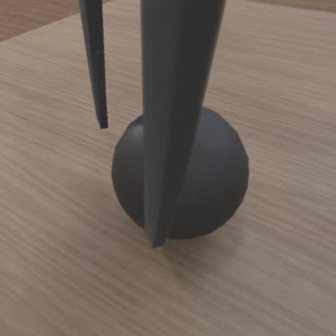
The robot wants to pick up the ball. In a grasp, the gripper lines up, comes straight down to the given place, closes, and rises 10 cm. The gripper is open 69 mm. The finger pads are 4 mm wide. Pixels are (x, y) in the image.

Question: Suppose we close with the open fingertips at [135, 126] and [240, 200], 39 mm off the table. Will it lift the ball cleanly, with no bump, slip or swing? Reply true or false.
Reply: true
